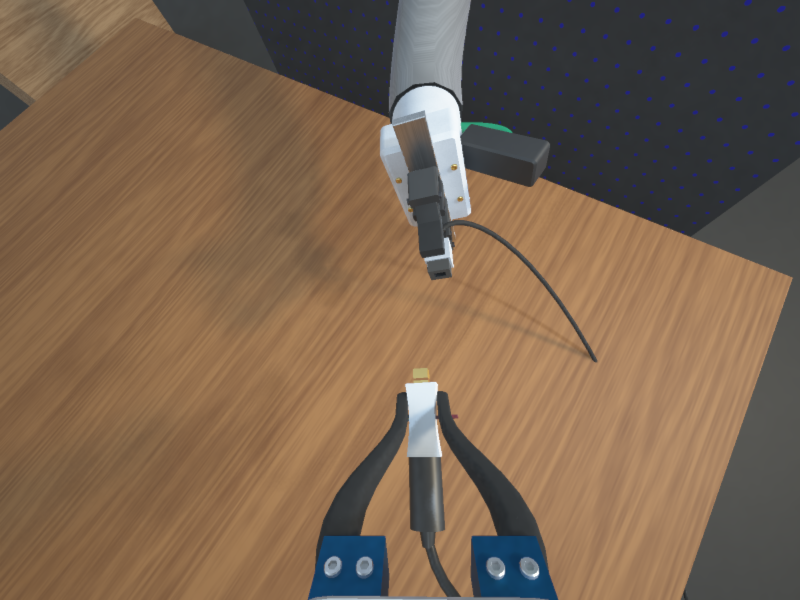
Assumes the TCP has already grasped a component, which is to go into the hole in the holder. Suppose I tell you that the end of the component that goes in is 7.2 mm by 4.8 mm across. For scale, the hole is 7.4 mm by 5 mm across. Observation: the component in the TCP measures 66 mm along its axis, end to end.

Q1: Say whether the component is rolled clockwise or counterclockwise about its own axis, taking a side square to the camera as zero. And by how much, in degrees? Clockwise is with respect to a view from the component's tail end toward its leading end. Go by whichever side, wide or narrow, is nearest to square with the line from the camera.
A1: Unclear from this view: somewhere between 12° clockwise and 21° counterclockwise. A closer look or another angle would help.
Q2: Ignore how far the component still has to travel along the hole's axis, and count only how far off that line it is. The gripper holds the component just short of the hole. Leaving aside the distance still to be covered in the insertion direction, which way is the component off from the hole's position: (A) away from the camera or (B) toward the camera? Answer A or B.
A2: B
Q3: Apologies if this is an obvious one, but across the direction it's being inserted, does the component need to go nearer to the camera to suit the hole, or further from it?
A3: further
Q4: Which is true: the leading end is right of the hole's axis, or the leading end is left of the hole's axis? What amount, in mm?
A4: 14 mm left
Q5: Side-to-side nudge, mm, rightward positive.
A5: 14 mm
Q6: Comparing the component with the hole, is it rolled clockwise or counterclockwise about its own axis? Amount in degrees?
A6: Can't tell exactly from this view: probably between 30° clockwise and 3° counterclockwise. I'd look again from closer, or from another side.
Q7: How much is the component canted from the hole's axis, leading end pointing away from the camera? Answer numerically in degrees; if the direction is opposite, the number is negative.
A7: 0
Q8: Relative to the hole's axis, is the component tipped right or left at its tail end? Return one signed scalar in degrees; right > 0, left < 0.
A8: 0
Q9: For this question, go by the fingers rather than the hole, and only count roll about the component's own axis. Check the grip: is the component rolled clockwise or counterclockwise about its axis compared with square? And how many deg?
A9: Can't tell exactly from this view: somewhere between 0° and 33° counterclockwise. I'd look again from closer, or from another side.
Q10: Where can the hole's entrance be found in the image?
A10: (440, 274)
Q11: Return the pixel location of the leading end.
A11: (421, 369)
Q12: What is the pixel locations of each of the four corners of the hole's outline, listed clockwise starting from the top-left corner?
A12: (433, 273), (444, 272), (446, 275), (435, 277)
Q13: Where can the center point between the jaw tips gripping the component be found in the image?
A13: (422, 394)
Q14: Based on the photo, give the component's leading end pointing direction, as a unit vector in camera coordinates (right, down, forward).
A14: [-0.01, -0.90, 0.43]
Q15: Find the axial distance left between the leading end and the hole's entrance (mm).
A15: 72
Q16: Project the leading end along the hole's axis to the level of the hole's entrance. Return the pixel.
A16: (416, 249)
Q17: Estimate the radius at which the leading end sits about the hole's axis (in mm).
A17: 35
